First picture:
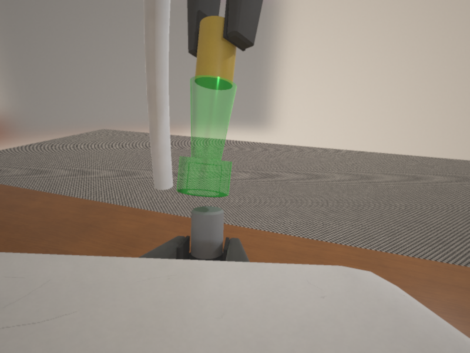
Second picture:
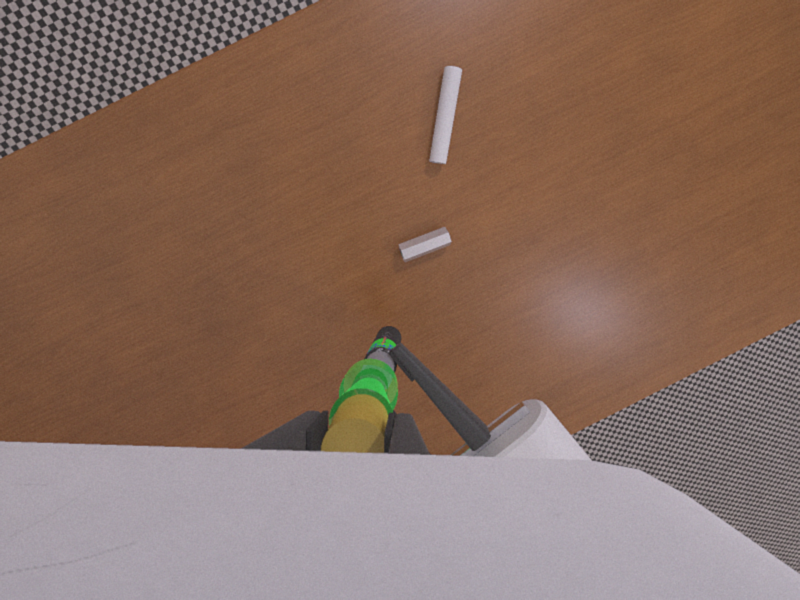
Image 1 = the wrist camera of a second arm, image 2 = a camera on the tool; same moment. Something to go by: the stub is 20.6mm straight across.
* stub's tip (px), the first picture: [207, 209]
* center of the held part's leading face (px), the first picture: [202, 192]
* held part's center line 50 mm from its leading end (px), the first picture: [210, 112]
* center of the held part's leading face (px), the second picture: [370, 385]
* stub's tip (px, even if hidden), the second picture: [375, 376]
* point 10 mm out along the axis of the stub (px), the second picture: [374, 381]
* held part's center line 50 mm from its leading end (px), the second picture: [364, 409]
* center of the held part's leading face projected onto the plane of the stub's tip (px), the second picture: [372, 380]
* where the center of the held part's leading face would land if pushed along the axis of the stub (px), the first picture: [202, 209]

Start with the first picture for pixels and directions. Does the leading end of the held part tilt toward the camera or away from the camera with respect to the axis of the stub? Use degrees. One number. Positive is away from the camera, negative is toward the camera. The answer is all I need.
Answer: -0.4

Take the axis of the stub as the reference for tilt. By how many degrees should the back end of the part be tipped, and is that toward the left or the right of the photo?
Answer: 4.5°, toward the left.

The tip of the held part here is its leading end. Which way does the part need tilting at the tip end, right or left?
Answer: Right

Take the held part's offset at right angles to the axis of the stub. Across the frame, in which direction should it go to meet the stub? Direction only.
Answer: right

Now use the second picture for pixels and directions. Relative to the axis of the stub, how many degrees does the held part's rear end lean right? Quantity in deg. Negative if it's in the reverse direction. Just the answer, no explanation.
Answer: 1.4
